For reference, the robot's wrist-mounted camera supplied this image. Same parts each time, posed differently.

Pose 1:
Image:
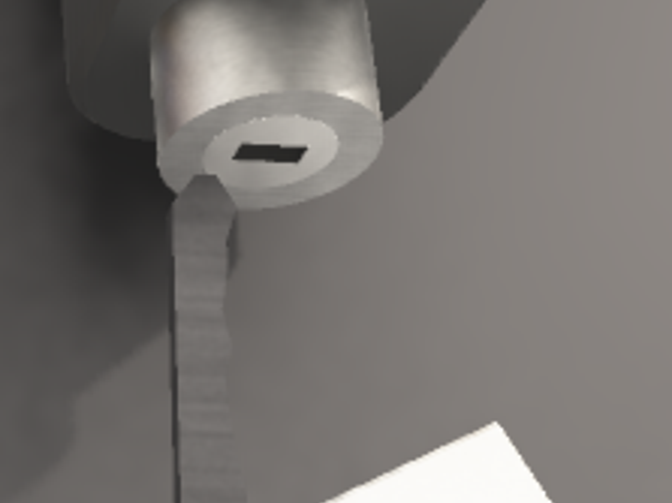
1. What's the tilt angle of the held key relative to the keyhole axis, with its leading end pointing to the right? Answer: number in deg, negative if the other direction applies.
3.1
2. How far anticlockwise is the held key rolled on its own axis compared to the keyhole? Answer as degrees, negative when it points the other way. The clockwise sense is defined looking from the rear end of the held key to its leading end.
4.6
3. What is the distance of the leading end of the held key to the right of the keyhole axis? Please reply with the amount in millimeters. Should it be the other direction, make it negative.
-6.1
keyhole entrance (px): x=269, y=153

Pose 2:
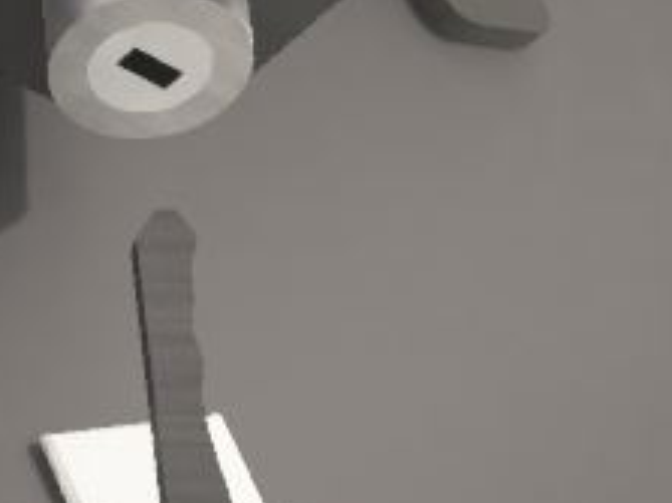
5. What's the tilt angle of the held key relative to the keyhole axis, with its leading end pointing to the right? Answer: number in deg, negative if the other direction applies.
-1.5
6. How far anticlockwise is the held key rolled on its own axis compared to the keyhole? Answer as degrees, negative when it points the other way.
30.5
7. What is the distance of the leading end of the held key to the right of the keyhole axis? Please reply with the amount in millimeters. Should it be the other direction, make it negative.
-0.1
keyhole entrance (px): x=149, y=68

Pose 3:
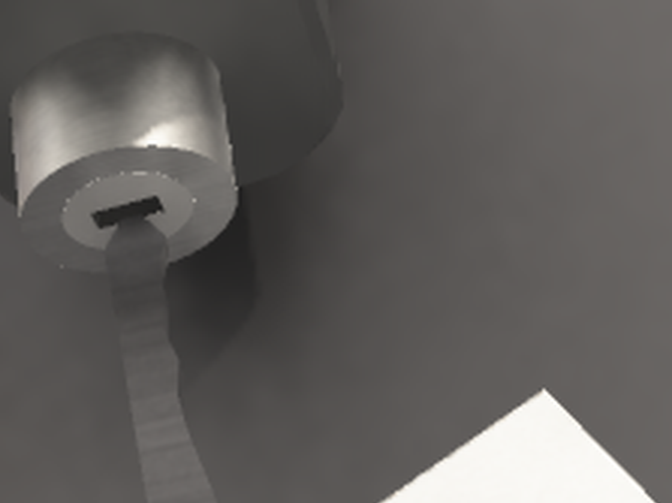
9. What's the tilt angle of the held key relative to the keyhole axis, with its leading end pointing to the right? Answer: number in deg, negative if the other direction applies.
-3.1
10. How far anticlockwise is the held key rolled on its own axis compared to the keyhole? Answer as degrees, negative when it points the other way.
-6.5
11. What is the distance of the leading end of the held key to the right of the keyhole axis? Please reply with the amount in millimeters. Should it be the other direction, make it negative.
0.4
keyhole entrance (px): x=127, y=212

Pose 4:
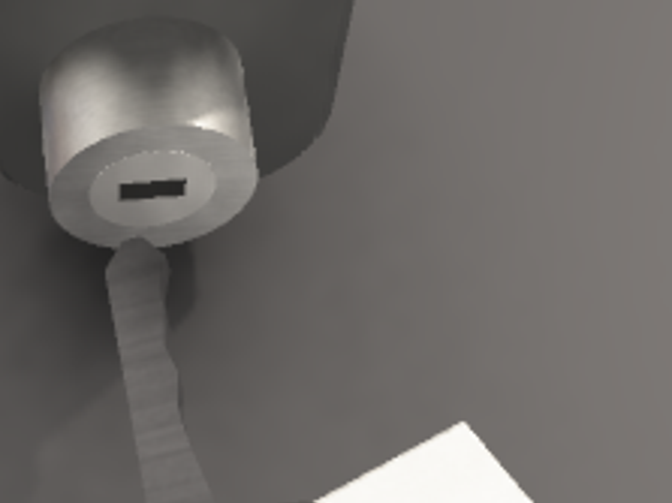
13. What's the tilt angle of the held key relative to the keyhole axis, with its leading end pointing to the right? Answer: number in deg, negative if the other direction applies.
-3.4
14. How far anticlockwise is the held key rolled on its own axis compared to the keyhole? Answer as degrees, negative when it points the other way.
14.1
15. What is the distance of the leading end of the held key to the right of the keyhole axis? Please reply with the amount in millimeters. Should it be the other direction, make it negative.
-2.3
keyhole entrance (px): x=152, y=189
